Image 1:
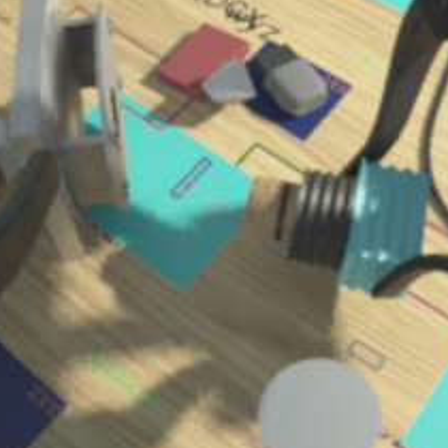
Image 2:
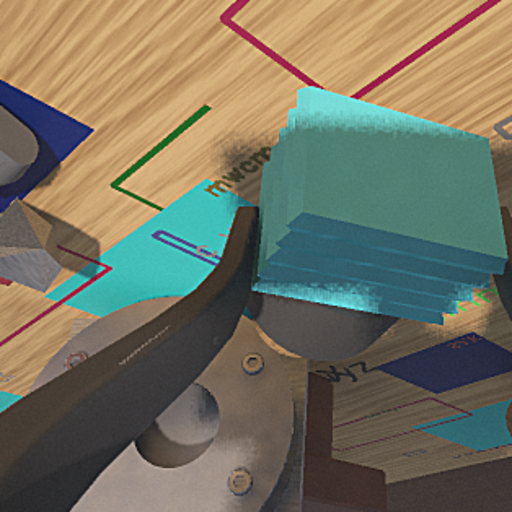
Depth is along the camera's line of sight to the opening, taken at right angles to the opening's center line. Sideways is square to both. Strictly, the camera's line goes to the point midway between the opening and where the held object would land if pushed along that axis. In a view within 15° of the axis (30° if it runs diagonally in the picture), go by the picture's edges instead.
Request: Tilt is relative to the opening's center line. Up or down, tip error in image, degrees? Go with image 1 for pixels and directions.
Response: Up 18°
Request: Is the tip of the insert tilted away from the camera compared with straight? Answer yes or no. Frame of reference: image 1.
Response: yes
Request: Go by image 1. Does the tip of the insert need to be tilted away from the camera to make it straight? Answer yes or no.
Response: no
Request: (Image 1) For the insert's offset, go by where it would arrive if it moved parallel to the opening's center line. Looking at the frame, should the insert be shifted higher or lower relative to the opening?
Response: Higher
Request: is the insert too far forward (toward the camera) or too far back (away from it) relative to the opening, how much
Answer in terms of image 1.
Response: too far forward, 10.5 mm
